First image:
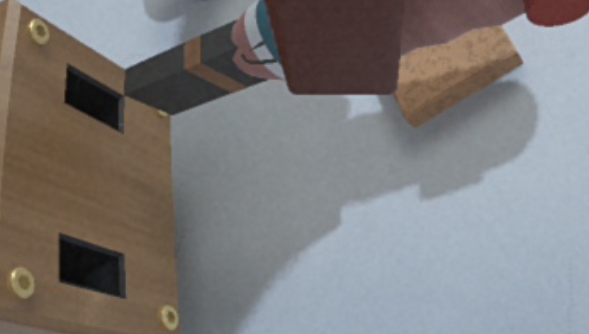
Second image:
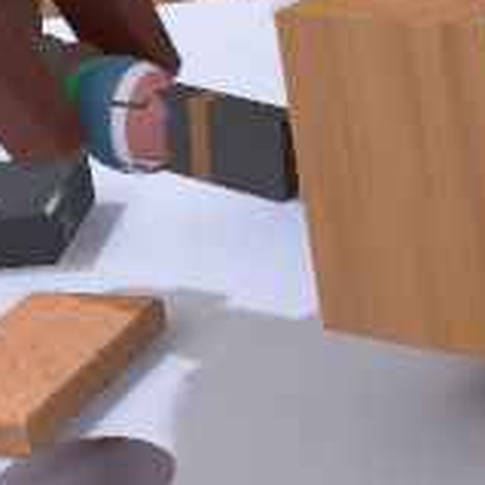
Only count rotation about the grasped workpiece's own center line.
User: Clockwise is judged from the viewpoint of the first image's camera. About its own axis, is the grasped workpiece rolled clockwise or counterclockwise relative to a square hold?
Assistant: counterclockwise
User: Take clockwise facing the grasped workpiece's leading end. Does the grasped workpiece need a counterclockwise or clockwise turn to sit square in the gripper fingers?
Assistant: counterclockwise
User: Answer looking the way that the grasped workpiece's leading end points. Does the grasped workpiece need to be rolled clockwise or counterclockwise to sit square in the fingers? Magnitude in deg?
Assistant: clockwise, 14°
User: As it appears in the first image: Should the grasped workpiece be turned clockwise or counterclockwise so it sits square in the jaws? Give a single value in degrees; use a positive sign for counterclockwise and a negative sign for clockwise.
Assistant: -14
